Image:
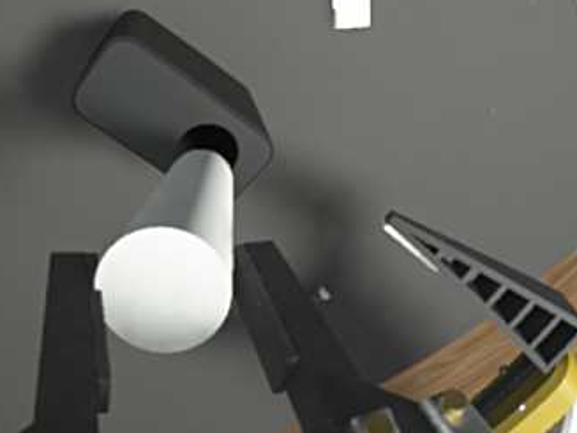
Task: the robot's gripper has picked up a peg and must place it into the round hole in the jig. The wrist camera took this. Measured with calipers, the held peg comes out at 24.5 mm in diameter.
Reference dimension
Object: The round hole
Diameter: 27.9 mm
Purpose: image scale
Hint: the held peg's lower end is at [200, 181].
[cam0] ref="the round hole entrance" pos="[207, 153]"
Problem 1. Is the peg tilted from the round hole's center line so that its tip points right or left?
Right
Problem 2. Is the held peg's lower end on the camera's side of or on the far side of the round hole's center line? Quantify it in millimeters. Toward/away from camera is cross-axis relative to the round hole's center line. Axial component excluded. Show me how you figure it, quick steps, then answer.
Tip at [200, 181], round hole at [207, 153]
Gap along the axis ≈ 25.8 mm
Pushed straight in, it lands at [197, 152]
Its miss has a component of 2.6 px towards the camera
Scale that way ≈ 2.1 px/mm
Offset = 2.6 / 2.1 = 1.2 mm
Answer: Camera's side, 1.2 mm
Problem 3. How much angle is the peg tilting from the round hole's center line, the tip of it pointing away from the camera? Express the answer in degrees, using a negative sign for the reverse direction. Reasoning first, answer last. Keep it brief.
If it were straight, the peg would be seen about 30° from end-on
It's seen about 11° from end-on
Its back end leans 30 - 11 = 19° towards the camera, so its tip points away from the camera
Answer: 19
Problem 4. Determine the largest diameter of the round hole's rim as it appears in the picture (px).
64 px
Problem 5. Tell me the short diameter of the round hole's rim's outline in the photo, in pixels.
58 px
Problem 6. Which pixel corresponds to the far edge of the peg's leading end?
[203, 212]
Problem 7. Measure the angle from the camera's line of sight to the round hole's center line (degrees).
26°
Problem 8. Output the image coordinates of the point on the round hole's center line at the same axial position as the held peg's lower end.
[211, 183]
